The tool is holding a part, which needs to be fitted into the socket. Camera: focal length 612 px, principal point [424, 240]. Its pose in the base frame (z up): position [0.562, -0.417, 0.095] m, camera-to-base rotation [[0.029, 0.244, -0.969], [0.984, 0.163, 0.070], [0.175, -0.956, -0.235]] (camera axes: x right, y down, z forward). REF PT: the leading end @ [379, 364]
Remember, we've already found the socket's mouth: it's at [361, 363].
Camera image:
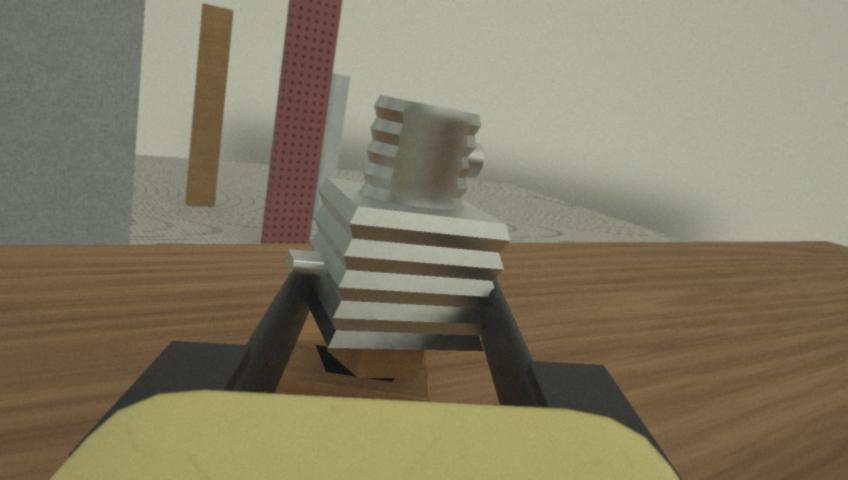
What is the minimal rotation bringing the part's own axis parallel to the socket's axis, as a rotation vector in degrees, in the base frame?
[1, 0, 0]

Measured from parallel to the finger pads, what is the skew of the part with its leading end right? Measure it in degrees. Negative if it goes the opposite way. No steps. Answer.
-7

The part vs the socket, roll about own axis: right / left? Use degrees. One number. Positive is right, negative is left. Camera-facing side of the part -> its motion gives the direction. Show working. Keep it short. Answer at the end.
Across its leading end, its midline runs from [335, 364] to [422, 365]
Matched to the socket, that would run from [334, 357] to [425, 372]
So it's rolled about 19° right
So: 19

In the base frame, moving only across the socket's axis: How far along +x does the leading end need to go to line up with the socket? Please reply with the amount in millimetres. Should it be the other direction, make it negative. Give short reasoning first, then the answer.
Move right ≈ -5.3 mm, along [0.02, 1.00, 0.00]
Move farther from the camera ≈ -0.1 mm, along [-1.00, 0.02, 0.00]
x: -5.3 × 0.02 + -0.1 × -1.0 = 0.0 mm
So: 0.0

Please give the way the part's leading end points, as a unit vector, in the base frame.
[0.00, -0.02, -1.00]

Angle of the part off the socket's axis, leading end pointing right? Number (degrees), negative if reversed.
-1

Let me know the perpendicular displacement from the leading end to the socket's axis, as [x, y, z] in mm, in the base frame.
[0.0, -5.3, 0.0]

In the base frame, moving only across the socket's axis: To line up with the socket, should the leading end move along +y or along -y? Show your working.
Move right ≈ -5.3 mm, along [0.02, 1.00, 0.00]
Move farther from the camera ≈ -0.1 mm, along [-1.00, 0.02, 0.00]
y: -5.3 × 1.0 + -0.1 × 0.02 = -5.3 mm
So: -y
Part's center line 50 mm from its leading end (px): [413, 196]
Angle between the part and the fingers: 91 degrees

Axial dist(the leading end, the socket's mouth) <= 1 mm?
Yes
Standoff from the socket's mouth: 0.6 mm
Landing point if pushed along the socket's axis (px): [379, 366]
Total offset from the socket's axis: 5.3 mm
